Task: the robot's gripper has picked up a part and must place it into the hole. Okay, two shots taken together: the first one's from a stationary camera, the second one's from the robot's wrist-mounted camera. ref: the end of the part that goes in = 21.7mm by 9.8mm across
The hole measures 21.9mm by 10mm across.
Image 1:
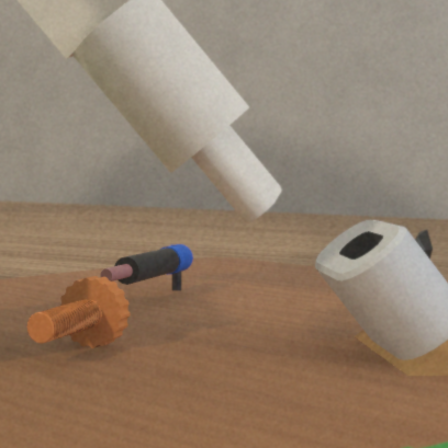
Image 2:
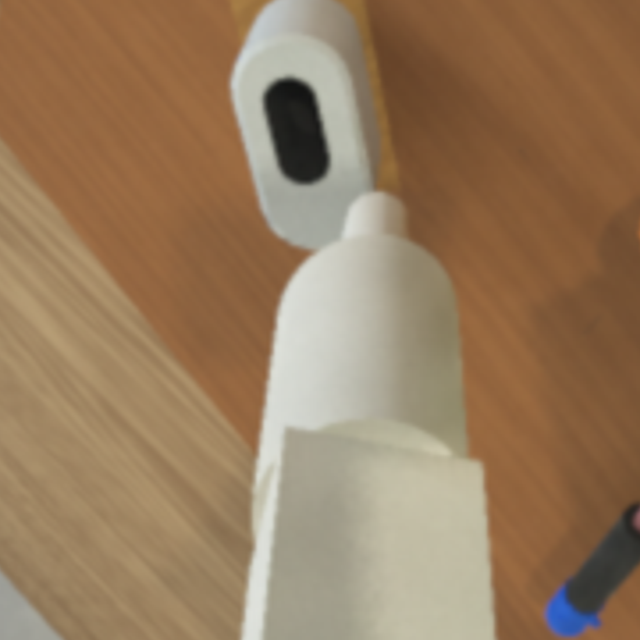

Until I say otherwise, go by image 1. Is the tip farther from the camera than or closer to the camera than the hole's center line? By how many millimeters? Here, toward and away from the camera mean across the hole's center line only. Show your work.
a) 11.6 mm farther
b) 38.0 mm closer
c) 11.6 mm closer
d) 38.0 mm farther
Image 1: tip at [265, 206], hole at [360, 245]
Image 2: tip at [369, 244], hole at [297, 132]
Let g be the gap along the axis, d the offset away from image 1's camera, and s the offset to the right in image 1
s ≈ -13.7 mm
In image 1 it looks 23.8 mm out along the axis: 0.97 g + 0.24 d + 0.01 s = 23.8
In image 2 it looks 15.3 mm out along the axis: 0.42 g + 0.86 d + 0.28 s = 15.3
Solving: g = 21.8 mm, d = 11.6 mm
Answer: a
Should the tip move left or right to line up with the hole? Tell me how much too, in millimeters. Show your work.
Tip at [265, 206], hole at [360, 245]
Gap along the axis ≈ 21.7 mm
Pushed straight in, it lands at [313, 267]
Its miss has a component of 51.3 px left
Scale that way ≈ 3.76 px/mm
Offset = 51.3 / 3.76 = 13.6 mm
Answer: right, 13.6 mm
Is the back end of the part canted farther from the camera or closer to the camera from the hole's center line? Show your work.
If it were straight, the part would be seen about 81° from end-on
It's seen about 84° from end-on
Its back end leans 84 - 81 = 3° farther from the camera, so its tip points closer to the camera
Answer: farther
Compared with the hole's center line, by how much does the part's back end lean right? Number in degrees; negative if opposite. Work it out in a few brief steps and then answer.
Tip at [265, 206]
50 mm back along its center line: [147, 64]
If it were straight, that would be at [151, 60]
The difference has a component of 5.8 px left
At about 3.75 px/mm, that's 5.8 / 3.75 = 1.5 mm
Its back end leans asin(1.5 / 50) = 2° that way, so its tip points right
Answer: -2
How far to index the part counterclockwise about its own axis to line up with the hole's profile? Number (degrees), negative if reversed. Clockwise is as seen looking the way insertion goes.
23
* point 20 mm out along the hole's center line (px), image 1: [314, 185]
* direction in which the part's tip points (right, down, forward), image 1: [0.64, 0.76, 0.07]
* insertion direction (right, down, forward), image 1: [0.62, 0.78, 0.11]
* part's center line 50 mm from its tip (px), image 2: [362, 443]
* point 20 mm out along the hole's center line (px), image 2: [284, 180]
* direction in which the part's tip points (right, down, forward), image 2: [0.02, -0.71, 0.71]
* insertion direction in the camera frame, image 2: [0.06, -0.68, 0.73]
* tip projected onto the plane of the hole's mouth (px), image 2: [375, 186]
